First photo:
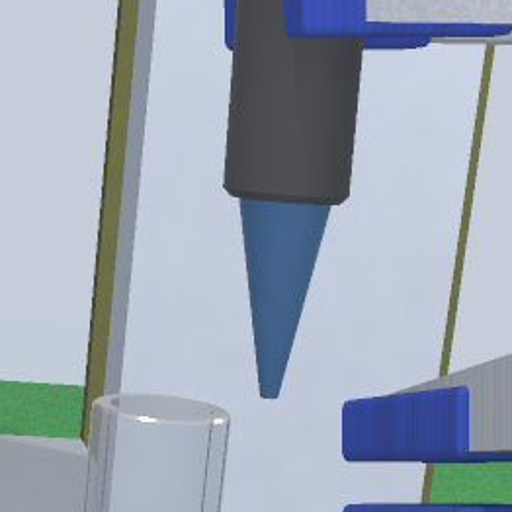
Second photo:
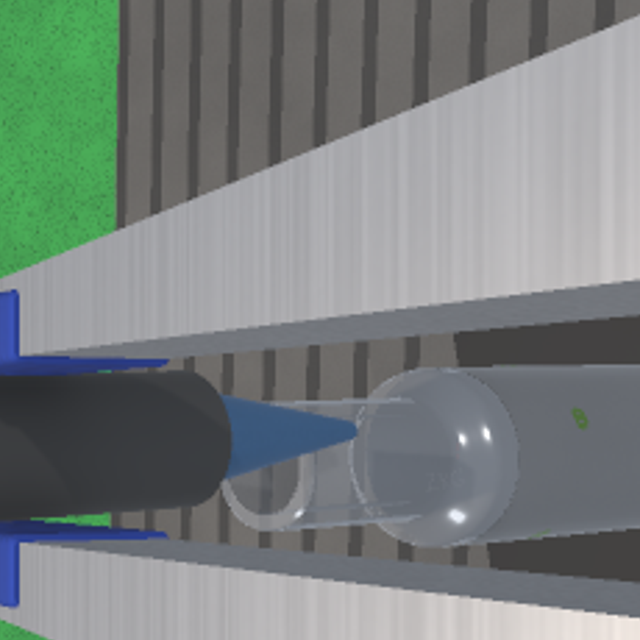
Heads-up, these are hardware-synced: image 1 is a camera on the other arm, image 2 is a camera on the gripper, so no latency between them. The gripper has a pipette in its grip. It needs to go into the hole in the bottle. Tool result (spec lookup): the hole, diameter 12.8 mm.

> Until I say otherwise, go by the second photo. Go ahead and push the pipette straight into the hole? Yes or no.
No. Tilt the pipette's back end 2° closer to the camera, pivoting on its tip. Shift the pipette 4.1 mm down in the image and 15.7 mm farther from the camera. Then push it straight in.
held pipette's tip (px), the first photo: (268, 397)
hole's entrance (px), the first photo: (162, 406)
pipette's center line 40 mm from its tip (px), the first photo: (295, 77)
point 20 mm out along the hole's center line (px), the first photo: (178, 243)
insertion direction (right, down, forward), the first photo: [-0.11, 0.97, 0.23]
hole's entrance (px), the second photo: (262, 467)
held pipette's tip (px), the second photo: (350, 430)
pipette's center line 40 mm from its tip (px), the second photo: (86, 443)
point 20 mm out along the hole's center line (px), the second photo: (146, 473)
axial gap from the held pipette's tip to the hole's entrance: 1.1 mm
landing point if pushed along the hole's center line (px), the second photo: (356, 430)
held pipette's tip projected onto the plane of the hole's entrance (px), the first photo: (268, 405)
